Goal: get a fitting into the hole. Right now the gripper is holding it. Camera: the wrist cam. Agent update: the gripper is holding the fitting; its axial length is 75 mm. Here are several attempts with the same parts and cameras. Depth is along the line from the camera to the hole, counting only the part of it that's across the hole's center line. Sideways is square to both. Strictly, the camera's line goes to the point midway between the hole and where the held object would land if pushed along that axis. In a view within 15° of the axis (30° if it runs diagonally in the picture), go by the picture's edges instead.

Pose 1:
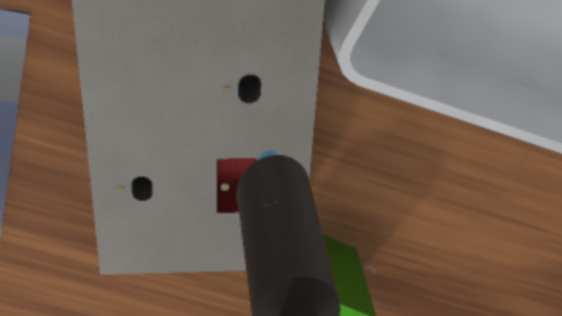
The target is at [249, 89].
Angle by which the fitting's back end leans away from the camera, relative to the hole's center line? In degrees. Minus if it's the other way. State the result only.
0.0

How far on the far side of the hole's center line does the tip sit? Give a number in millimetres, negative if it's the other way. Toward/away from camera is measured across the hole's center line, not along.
+1

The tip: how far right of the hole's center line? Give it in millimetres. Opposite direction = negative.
+1

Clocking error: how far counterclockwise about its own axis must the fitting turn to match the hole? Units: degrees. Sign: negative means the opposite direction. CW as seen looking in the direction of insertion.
+4.4

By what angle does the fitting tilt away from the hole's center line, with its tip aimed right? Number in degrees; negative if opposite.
0.0

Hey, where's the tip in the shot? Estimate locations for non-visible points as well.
[268, 165]

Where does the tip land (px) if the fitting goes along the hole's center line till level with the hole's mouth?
[254, 91]

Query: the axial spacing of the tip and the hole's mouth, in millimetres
28

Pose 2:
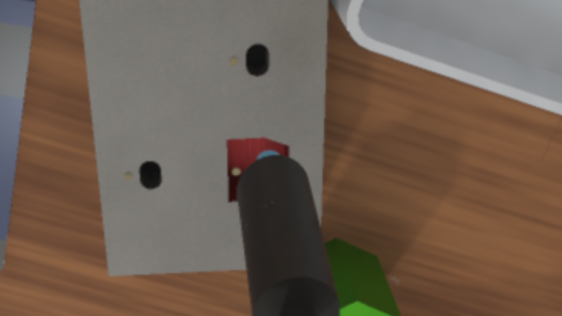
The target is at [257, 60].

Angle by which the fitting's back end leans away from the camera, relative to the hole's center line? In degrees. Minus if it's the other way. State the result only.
+7.6

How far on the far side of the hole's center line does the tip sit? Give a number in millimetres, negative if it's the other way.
+11

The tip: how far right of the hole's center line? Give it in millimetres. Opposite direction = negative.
-3

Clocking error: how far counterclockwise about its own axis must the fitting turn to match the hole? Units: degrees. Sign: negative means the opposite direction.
+1.5

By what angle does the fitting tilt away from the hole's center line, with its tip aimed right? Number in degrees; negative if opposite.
+1.7

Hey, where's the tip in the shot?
[268, 165]

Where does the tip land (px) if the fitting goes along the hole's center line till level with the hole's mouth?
[254, 106]

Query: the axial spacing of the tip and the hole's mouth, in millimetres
28

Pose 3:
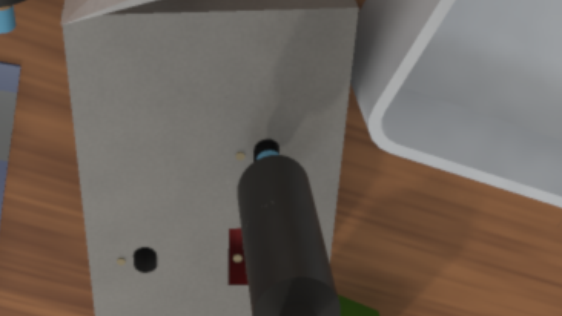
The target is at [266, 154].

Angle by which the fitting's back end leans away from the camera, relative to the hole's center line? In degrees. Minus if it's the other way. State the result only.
0.0

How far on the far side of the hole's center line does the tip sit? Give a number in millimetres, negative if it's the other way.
0

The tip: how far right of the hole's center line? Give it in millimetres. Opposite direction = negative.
0

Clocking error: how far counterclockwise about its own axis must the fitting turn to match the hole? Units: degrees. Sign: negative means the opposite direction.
0.0

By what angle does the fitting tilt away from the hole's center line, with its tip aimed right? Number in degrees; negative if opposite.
0.0

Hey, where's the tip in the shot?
[268, 165]

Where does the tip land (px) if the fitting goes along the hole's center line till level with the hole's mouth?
[266, 154]

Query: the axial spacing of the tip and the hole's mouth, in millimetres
4

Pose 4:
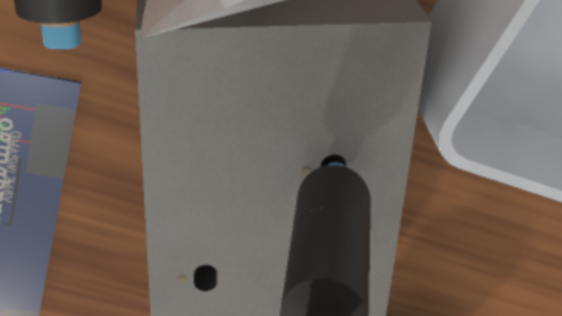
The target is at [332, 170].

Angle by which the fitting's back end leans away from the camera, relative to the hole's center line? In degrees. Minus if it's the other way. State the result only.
-5.1

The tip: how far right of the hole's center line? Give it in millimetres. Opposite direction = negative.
0

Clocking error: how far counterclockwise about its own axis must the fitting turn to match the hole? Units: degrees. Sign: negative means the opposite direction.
0.0

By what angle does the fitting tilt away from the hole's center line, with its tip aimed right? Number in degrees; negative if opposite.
+12.6

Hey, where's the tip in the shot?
[335, 178]

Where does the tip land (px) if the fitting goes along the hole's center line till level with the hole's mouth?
[333, 170]

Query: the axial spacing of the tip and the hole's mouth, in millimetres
3

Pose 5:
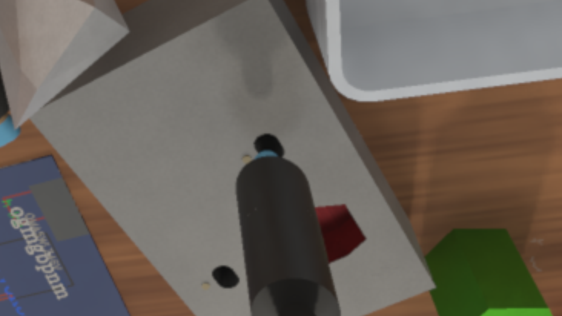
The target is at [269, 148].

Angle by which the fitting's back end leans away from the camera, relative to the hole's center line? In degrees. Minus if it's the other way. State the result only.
0.0

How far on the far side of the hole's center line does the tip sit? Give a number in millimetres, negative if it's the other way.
-2

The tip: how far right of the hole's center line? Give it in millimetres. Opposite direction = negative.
-1

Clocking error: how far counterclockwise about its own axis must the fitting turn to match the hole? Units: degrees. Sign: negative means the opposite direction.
+7.5

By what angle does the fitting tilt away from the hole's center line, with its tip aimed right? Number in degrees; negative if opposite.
0.0

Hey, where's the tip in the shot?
[268, 165]

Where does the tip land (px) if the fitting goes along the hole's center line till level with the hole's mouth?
[263, 141]

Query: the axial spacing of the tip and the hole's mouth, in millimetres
8

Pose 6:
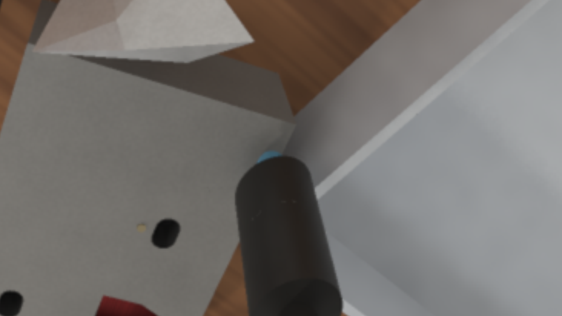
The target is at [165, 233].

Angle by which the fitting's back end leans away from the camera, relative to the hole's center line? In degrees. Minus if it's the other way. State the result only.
+5.2

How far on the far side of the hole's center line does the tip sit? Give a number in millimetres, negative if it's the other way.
-14

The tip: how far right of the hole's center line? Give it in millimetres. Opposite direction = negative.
+24

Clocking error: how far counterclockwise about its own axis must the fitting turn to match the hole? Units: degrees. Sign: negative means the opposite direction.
+4.0

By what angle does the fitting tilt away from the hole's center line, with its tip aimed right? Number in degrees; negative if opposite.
+2.0

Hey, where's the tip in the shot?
[268, 165]

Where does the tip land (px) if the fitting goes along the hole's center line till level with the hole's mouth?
[267, 163]

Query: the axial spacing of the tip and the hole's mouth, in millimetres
1

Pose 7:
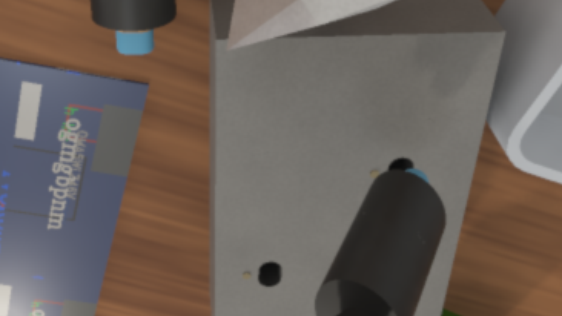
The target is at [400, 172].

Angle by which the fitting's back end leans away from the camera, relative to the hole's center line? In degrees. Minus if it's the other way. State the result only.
-13.6

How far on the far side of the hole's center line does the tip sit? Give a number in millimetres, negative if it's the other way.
-5

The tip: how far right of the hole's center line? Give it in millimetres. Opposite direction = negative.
+2

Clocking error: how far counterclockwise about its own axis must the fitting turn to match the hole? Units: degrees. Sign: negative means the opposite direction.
-23.0

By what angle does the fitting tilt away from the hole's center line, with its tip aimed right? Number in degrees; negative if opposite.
+25.7

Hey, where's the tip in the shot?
[417, 184]

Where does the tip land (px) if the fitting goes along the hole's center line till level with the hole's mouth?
[403, 152]

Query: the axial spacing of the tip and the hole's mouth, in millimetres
11

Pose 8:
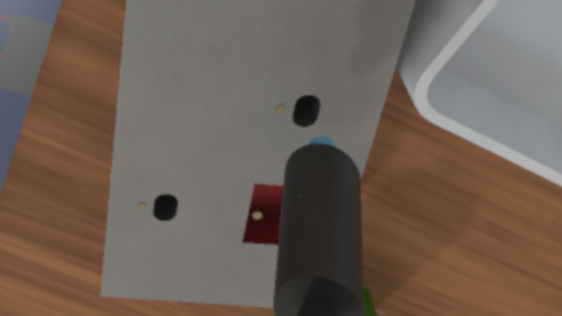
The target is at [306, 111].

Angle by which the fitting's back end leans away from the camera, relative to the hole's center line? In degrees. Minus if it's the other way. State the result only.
+1.4

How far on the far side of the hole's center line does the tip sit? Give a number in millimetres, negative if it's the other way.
+3

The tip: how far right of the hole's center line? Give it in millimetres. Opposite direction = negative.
+1

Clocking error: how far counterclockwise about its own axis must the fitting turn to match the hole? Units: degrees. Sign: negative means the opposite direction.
-24.0

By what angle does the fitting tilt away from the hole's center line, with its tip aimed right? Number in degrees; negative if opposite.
+11.5

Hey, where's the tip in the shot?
[323, 150]

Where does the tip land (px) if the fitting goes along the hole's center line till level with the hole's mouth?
[315, 122]

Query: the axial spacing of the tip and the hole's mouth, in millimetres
10
